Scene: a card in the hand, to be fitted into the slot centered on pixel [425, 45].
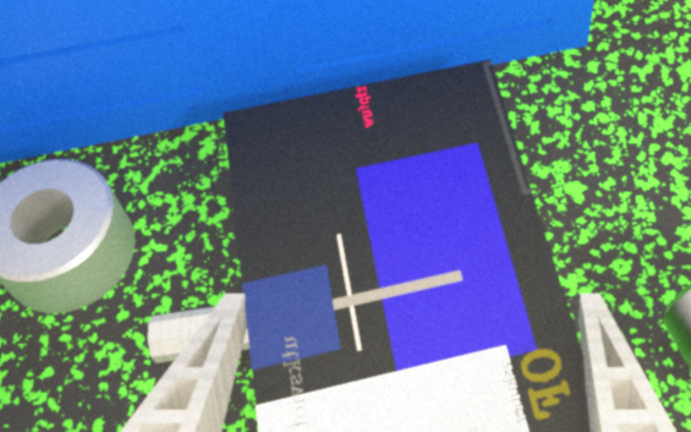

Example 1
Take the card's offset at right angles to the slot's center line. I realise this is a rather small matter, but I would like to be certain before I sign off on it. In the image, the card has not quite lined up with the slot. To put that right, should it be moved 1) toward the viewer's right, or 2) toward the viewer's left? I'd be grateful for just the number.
1
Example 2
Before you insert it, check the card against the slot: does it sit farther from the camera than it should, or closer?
Closer
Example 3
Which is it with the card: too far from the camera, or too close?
Too close to the camera, 4.5 mm.
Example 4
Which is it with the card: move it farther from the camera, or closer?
Move it farther from the camera, 4.5 mm.
